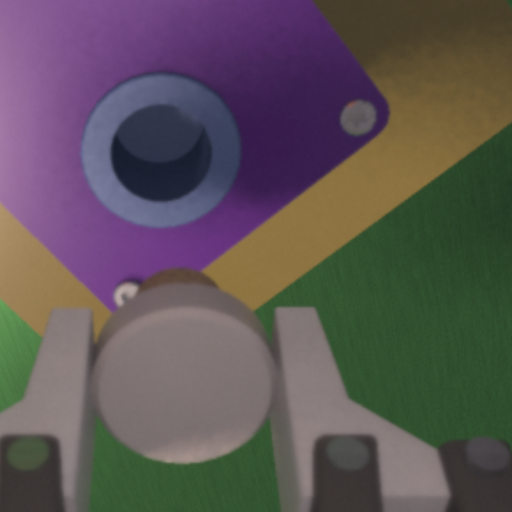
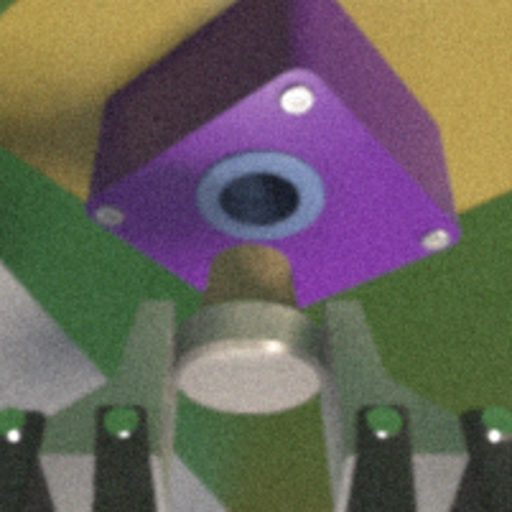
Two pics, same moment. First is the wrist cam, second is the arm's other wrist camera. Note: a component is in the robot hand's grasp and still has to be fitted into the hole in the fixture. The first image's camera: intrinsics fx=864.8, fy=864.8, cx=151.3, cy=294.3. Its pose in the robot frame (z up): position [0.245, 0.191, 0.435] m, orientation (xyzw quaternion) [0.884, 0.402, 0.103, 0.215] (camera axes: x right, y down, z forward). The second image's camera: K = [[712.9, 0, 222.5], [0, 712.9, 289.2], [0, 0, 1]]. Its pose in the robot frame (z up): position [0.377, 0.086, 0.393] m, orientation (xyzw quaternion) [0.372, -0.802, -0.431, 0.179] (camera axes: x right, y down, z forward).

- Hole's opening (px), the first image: x=161, y=154
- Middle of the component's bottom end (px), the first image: x=178, y=309
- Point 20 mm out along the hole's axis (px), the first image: x=163, y=195
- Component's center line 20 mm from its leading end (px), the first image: x=183, y=380
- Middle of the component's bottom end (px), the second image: x=250, y=268
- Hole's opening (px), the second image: x=259, y=200
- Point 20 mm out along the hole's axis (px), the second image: x=259, y=273
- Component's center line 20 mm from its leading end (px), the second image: x=248, y=366
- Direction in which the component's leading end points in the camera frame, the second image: [0.03, -0.82, 0.56]
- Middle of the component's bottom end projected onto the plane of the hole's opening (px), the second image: x=251, y=150
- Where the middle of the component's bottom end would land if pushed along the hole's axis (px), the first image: x=172, y=232
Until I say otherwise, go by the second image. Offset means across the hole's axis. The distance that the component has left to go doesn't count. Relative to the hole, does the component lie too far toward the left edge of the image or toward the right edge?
It lies too far toward the left edge.
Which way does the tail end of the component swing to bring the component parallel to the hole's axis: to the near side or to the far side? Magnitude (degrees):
0°
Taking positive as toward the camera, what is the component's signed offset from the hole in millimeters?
+15 mm
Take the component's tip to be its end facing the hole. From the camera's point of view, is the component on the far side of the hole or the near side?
The near side
